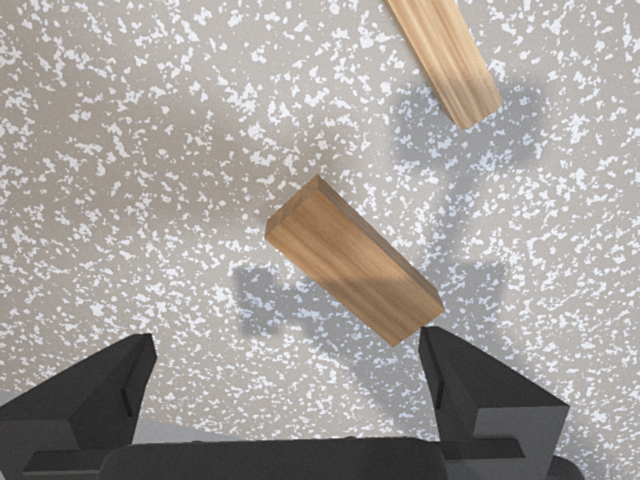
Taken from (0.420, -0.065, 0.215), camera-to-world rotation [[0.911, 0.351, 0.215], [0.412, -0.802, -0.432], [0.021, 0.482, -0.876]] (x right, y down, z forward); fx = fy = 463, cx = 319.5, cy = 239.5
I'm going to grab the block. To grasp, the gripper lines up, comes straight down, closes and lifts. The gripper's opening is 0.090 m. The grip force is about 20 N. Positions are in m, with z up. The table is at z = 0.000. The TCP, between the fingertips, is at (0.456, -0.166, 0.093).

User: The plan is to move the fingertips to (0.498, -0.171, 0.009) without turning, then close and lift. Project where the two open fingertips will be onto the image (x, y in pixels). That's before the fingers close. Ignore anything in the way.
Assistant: (278, 266) and (449, 263)

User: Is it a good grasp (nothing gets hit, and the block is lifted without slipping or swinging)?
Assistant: Yes.

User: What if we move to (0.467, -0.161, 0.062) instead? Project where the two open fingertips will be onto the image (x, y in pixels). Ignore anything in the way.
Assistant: (208, 292) and (431, 287)

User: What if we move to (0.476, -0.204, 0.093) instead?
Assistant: (180, 431) and (413, 424)
